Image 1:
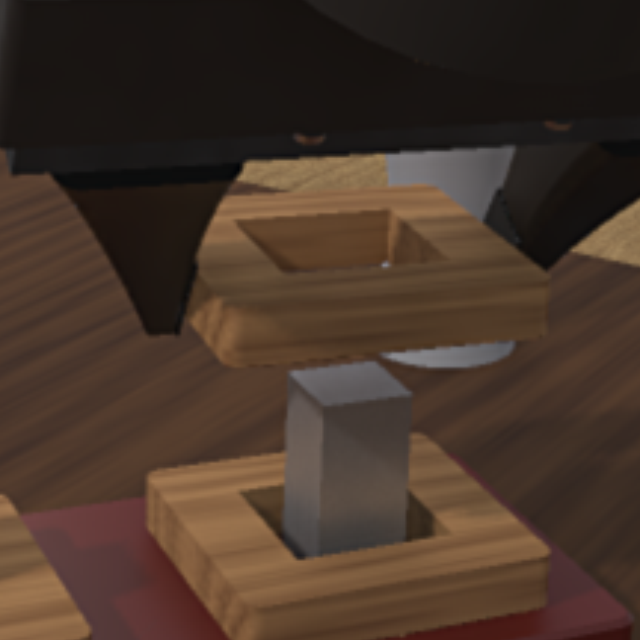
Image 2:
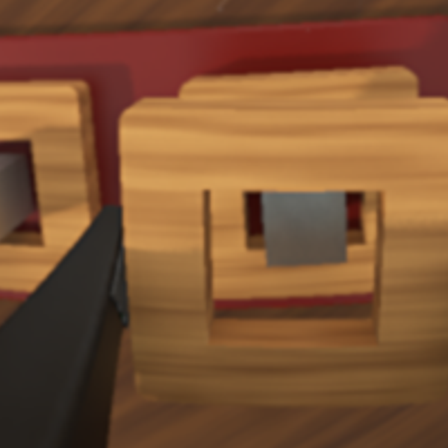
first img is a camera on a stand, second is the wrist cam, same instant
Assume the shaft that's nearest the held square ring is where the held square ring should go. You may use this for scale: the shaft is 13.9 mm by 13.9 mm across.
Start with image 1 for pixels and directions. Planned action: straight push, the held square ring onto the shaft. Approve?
Not yet. Turn the held square ring 3 deg counterclockwise, as seen from its back end. Then push it straight on.
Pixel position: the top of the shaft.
(349, 382)
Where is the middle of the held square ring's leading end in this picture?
(337, 296)
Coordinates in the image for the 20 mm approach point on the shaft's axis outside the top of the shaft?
(355, 254)
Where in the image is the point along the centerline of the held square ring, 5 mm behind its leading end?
(338, 263)
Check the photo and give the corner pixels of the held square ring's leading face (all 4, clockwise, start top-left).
(136, 257), (428, 234), (552, 338), (227, 370)
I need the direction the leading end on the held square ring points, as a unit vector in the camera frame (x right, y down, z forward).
[-0.07, 0.95, 0.30]
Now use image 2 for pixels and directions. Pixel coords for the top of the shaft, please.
(305, 228)
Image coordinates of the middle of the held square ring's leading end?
(293, 250)
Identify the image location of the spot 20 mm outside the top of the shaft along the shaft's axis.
(307, 277)
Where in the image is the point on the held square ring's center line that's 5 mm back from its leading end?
(293, 263)
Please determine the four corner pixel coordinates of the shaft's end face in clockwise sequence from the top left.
(261, 192), (344, 188), (347, 263), (266, 267)
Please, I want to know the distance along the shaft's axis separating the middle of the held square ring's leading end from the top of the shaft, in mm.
13.2 mm
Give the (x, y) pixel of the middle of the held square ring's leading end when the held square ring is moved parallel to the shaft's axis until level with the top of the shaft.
(293, 221)
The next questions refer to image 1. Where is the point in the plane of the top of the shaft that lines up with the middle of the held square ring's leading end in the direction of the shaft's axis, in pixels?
(334, 380)
